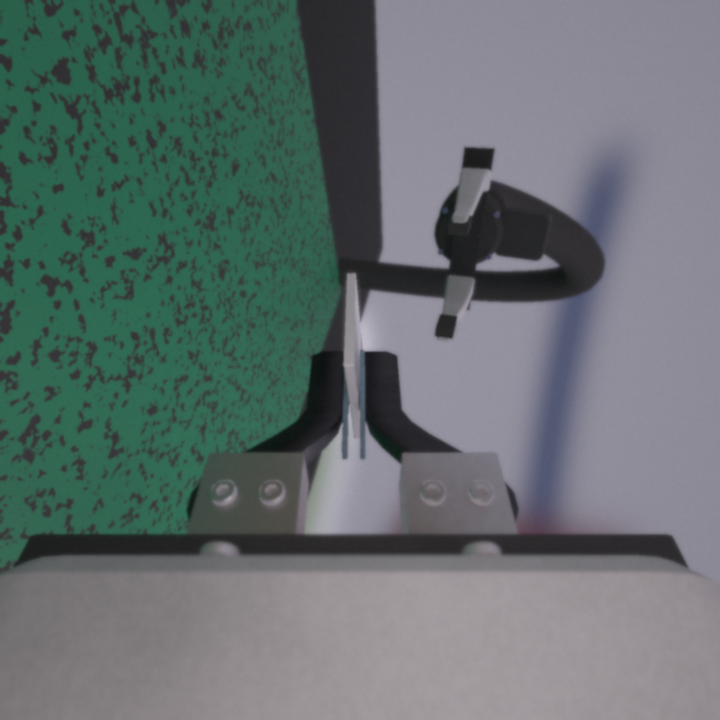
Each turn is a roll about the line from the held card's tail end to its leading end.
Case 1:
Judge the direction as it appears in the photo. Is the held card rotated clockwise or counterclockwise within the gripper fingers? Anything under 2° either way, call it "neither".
Counterclockwise

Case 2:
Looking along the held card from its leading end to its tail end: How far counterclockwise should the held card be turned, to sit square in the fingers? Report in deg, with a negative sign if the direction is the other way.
4.3

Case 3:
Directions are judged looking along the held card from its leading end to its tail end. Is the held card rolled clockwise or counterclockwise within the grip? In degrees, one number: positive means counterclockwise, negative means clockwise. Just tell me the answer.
-4.3

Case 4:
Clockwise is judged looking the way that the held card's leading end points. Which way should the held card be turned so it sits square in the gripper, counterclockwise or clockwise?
Clockwise
